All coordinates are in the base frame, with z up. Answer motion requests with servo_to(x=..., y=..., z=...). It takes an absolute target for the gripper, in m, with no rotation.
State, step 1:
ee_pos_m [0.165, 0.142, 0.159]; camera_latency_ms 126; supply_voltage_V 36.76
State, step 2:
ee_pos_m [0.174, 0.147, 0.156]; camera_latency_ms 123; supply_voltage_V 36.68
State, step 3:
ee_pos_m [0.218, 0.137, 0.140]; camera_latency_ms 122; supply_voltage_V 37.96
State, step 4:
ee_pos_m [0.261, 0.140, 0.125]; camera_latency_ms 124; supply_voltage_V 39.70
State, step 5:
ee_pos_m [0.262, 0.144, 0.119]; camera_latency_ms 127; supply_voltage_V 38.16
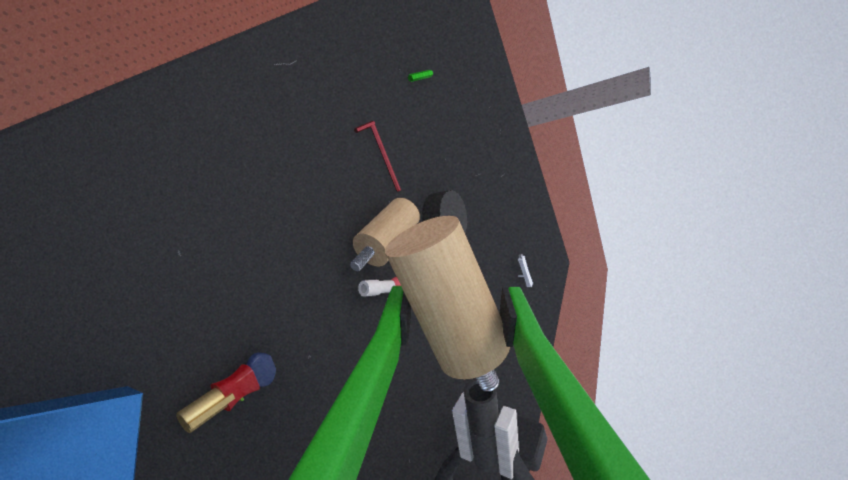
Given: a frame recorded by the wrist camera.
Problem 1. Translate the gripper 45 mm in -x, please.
servo_to(x=0.217, y=0.144, z=0.119)
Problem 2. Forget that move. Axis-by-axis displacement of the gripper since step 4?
[0.001, 0.004, -0.006]
